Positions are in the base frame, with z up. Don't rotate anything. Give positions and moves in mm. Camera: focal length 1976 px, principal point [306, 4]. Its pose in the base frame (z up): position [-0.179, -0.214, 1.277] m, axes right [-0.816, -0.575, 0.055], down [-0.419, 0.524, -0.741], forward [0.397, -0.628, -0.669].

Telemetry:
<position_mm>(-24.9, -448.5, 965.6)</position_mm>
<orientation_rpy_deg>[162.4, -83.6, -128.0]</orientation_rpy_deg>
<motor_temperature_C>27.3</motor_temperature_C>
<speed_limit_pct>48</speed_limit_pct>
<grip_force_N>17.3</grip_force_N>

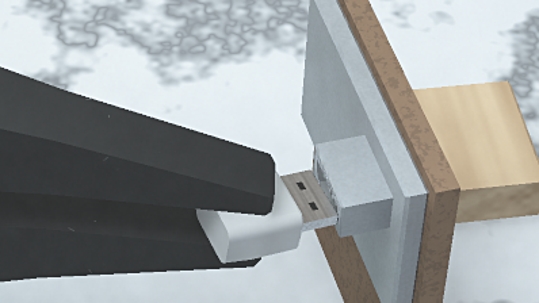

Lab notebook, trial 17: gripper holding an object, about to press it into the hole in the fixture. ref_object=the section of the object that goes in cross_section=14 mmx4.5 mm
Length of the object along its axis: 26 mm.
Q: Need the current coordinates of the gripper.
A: (-24.9, -448.5, 965.6)
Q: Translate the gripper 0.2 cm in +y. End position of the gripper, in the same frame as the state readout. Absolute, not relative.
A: (-24.9, -446.5, 965.6)
